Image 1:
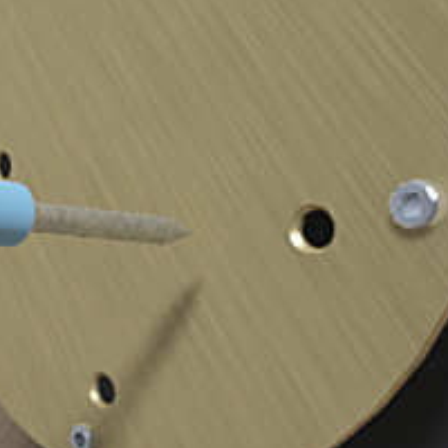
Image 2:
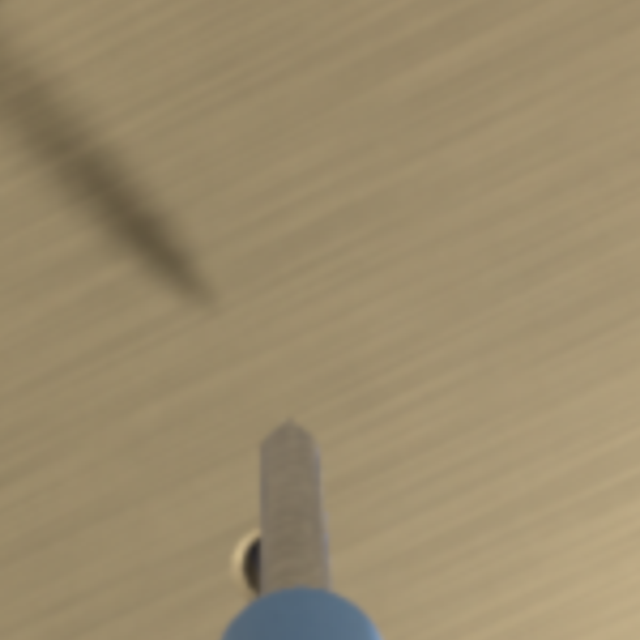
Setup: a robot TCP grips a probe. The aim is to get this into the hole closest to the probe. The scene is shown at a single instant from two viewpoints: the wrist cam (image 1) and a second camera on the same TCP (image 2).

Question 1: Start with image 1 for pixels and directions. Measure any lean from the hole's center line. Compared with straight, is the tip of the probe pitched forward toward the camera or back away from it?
The tip is pitched back away from the camera.

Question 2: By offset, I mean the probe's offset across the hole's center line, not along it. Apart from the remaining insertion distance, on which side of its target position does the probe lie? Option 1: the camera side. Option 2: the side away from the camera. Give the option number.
2

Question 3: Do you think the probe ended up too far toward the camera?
No
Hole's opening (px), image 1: (311, 229)
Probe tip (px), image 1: (190, 234)
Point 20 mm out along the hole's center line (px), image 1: (201, 234)
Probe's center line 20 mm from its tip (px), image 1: (100, 224)
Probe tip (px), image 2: (288, 421)
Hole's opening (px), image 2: (276, 569)
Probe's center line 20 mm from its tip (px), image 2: (293, 529)
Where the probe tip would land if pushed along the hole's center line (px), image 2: (295, 401)
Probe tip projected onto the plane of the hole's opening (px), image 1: (232, 232)
